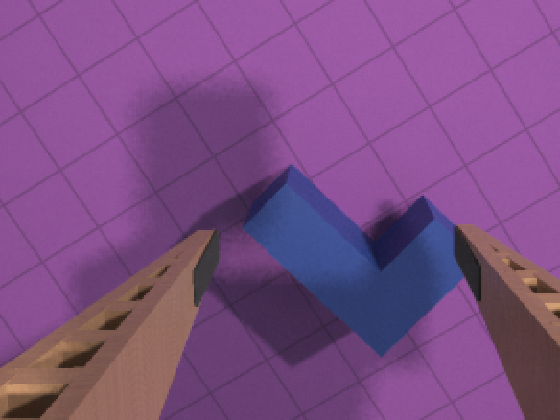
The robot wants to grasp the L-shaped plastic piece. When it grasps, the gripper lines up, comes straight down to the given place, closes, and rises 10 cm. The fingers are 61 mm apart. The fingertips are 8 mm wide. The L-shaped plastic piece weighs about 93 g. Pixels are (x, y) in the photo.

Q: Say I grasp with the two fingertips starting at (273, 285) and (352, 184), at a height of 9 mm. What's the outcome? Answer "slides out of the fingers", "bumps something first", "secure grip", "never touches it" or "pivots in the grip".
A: secure grip
